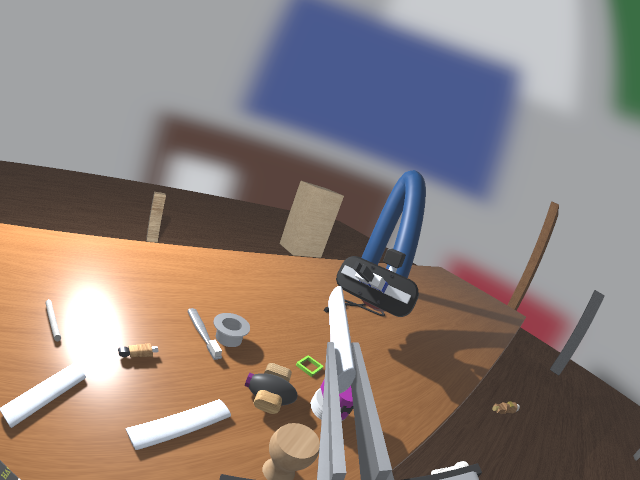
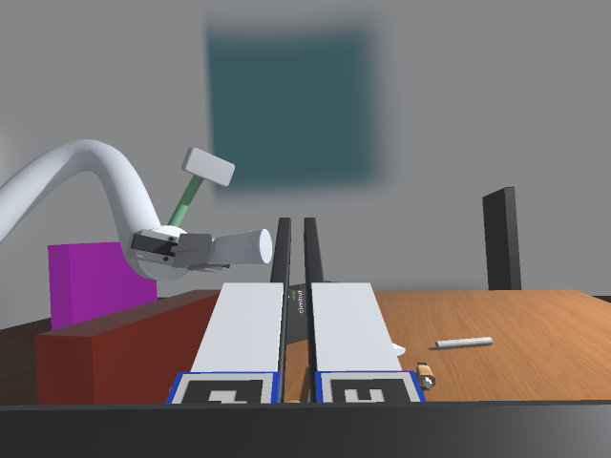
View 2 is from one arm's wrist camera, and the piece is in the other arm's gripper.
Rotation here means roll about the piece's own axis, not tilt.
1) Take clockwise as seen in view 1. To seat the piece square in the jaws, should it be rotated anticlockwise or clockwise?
anticlockwise
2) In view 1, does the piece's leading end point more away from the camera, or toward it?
away
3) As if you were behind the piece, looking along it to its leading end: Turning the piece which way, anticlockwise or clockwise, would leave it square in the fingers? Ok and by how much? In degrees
anticlockwise, 16.6°
